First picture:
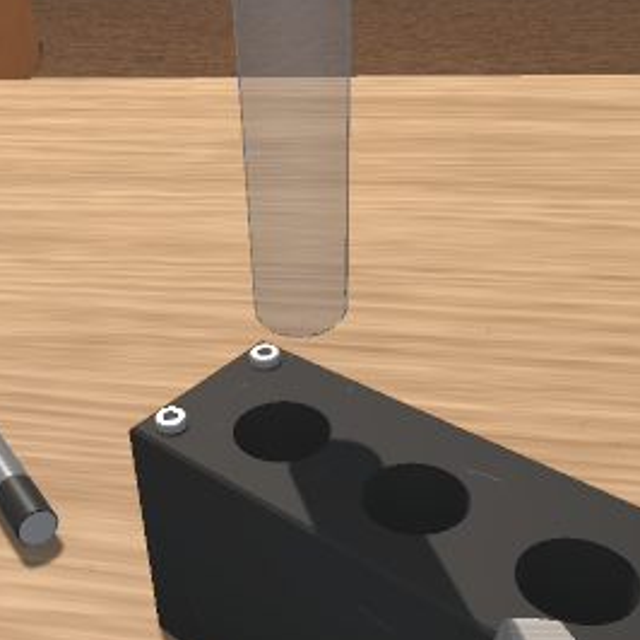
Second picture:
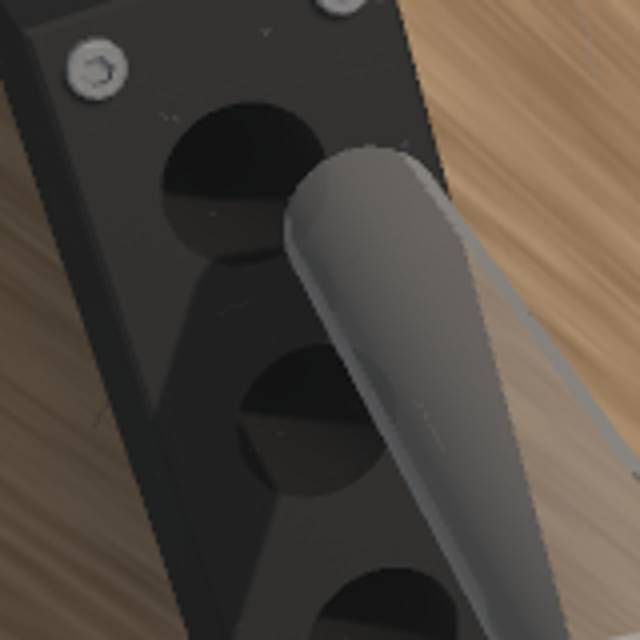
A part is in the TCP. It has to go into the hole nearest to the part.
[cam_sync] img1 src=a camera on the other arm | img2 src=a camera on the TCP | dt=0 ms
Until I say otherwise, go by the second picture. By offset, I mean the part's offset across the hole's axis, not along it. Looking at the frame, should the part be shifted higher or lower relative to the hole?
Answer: Lower
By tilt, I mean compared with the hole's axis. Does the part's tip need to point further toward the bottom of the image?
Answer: Yes
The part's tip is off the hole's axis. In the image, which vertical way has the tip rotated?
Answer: Up
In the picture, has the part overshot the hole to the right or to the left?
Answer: It has overshot to the right.
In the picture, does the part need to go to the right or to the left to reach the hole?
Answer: It needs to go to the left.
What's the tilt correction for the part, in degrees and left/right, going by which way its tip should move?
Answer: 3.5° left
